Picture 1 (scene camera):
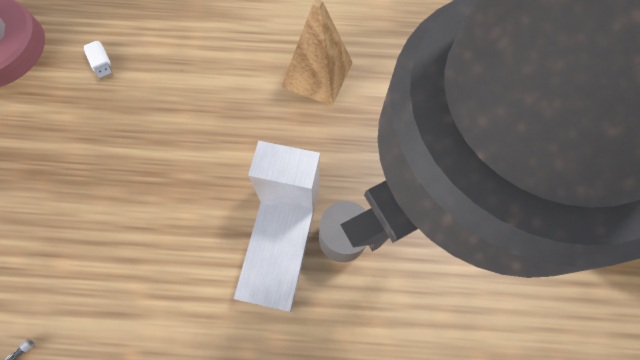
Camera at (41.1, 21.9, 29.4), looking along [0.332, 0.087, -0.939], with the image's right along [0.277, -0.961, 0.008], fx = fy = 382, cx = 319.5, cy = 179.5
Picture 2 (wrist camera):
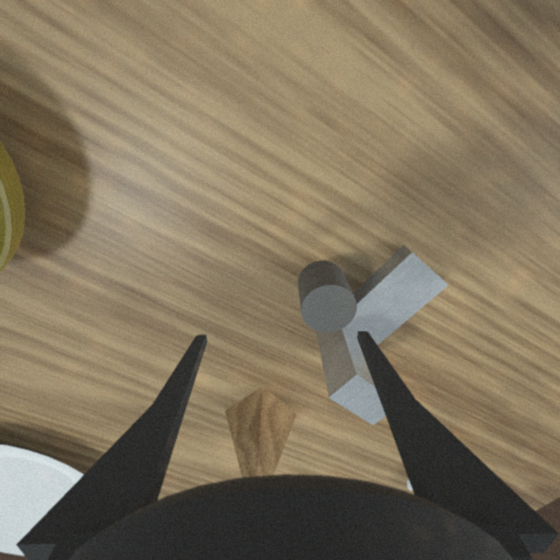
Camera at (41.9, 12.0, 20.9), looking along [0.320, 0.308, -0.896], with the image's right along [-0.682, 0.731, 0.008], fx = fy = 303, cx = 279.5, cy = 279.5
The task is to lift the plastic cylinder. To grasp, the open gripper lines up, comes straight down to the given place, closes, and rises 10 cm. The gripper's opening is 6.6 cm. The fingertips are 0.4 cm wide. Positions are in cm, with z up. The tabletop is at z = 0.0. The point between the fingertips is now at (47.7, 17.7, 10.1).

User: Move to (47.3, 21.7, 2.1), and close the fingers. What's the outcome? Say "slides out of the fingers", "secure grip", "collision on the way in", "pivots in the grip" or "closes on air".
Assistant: secure grip
